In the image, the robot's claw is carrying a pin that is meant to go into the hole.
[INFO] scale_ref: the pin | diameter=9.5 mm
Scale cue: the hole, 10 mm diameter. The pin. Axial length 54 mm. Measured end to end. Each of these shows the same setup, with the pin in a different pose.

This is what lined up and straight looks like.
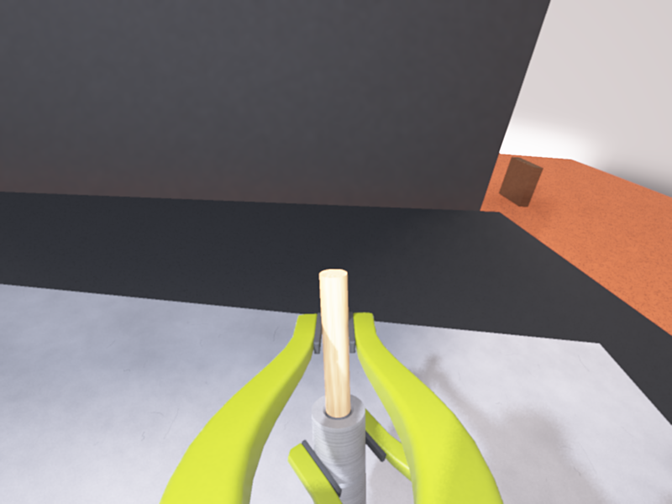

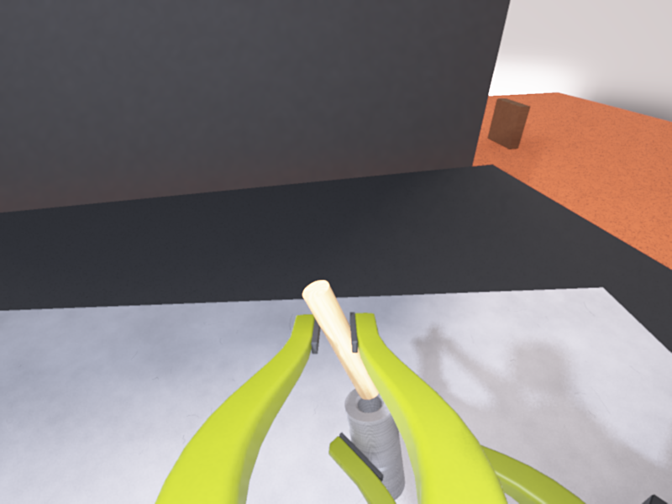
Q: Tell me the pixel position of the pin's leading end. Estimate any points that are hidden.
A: [369, 389]
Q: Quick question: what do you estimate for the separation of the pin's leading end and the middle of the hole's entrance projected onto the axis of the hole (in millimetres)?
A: 4

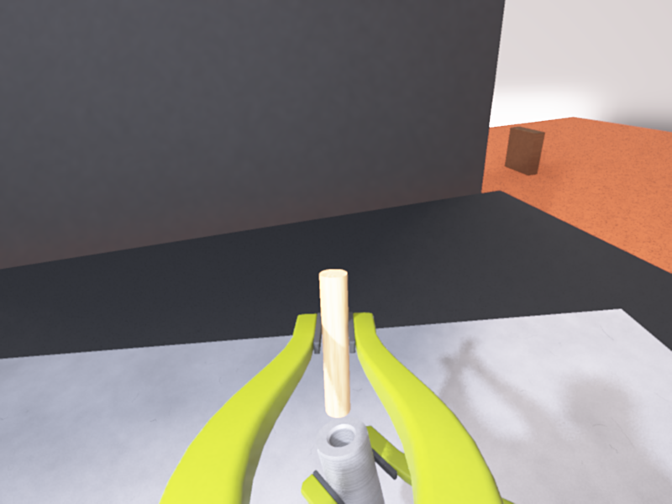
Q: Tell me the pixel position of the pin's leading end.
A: [338, 408]
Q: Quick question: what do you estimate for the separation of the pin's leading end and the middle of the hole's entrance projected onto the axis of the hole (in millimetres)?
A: 11

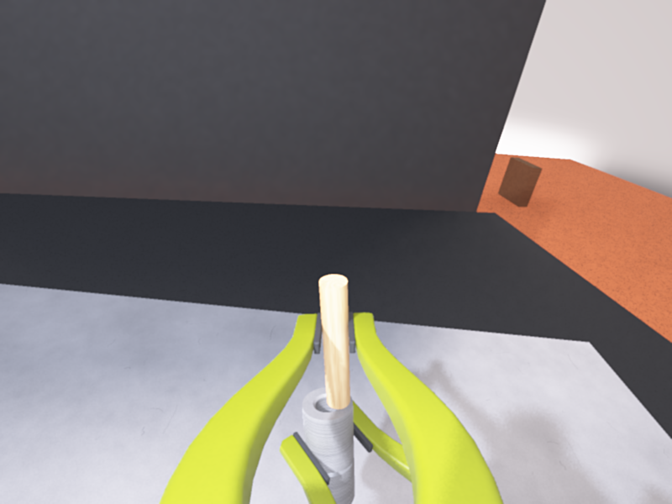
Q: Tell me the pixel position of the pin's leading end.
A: [338, 399]
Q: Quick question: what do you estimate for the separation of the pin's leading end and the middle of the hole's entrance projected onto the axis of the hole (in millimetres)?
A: 2

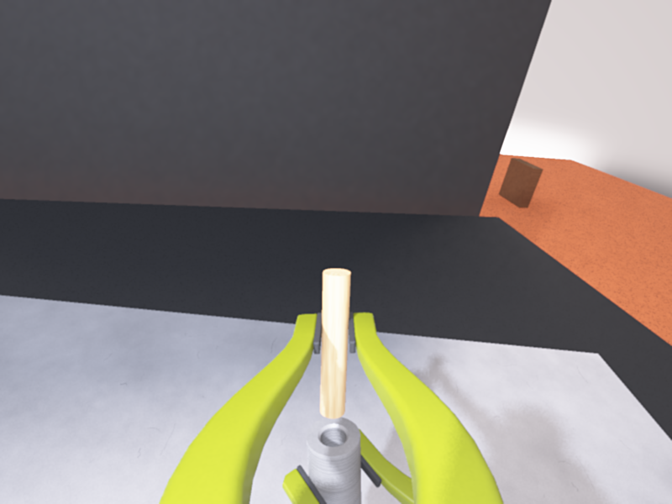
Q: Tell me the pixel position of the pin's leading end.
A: [332, 410]
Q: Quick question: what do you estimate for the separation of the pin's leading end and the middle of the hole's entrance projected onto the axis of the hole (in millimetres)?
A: 9

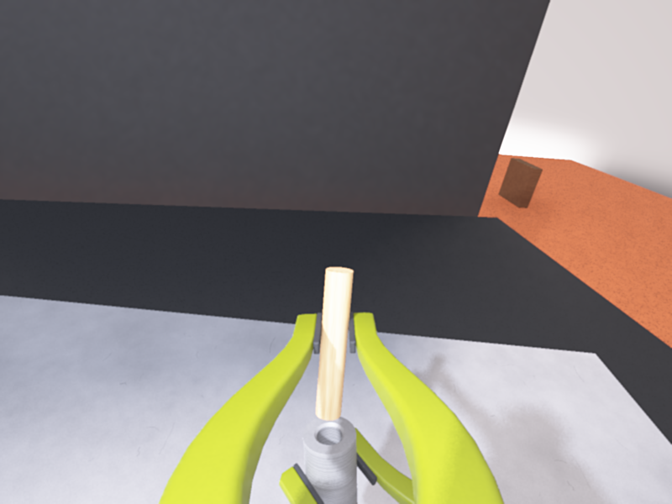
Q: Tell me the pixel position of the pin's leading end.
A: [328, 412]
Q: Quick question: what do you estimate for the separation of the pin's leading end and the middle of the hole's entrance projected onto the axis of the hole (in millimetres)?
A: 11

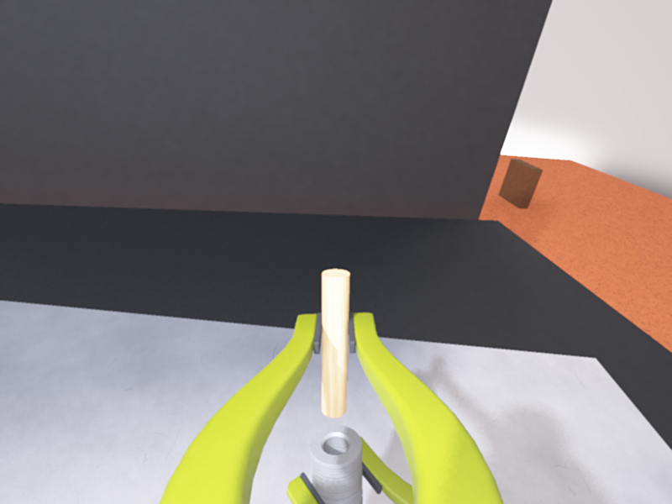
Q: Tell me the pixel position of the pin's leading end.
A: [334, 409]
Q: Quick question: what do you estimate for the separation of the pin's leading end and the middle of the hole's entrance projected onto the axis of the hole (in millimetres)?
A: 16

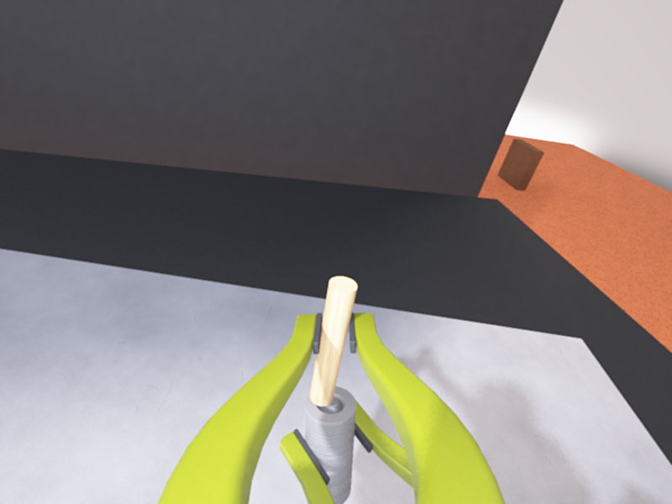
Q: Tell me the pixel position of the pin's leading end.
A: [321, 396]
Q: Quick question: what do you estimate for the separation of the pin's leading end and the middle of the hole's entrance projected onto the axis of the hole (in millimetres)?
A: 1
